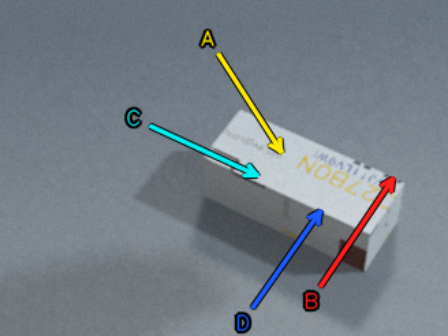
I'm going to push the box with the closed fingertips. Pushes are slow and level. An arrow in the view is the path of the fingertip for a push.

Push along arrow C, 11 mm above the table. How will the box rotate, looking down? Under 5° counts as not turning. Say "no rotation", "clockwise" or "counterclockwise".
no rotation
